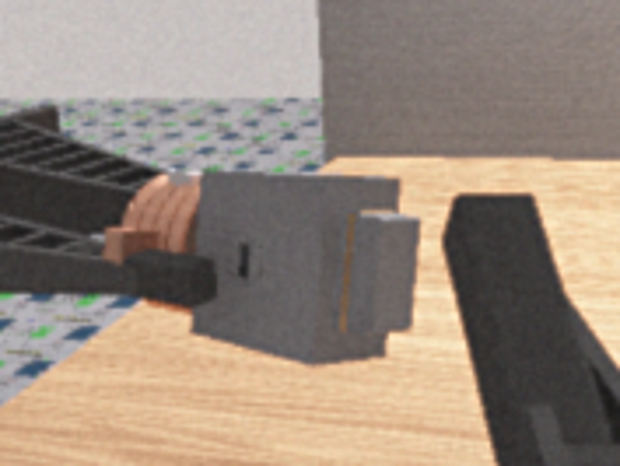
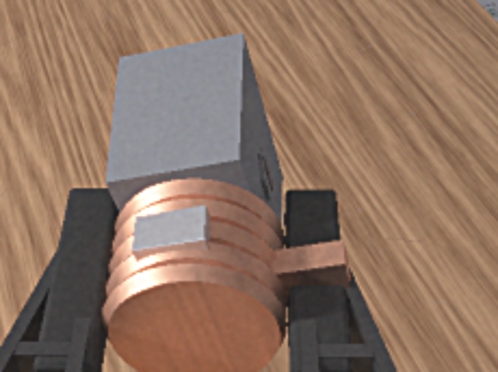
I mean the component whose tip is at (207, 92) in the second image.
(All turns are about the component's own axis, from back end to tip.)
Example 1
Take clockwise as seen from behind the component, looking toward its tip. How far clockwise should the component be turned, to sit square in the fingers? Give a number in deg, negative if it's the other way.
13
